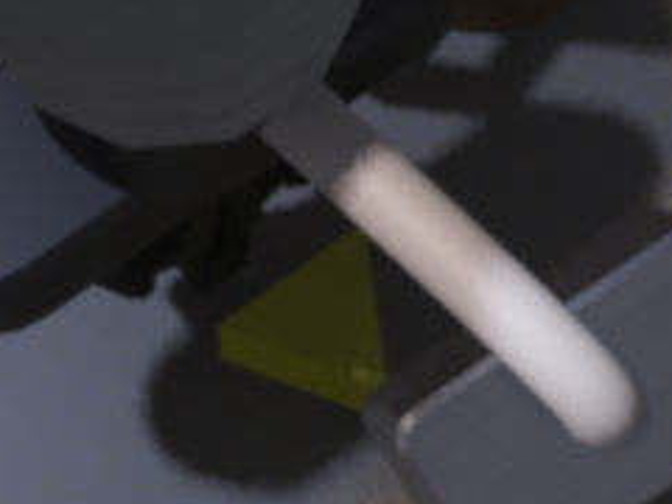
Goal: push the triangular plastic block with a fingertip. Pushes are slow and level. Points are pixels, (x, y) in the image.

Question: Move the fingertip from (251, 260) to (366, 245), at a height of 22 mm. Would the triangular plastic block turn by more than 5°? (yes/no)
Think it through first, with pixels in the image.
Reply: In the image, it goes mostly right.
The center of mass is at (321, 329). Projected to the push's height, it's at (321, 324).
The push's line passes above the center of mass.
Pushing right, above the center of mass, turns it clockwise.
Answer: yes
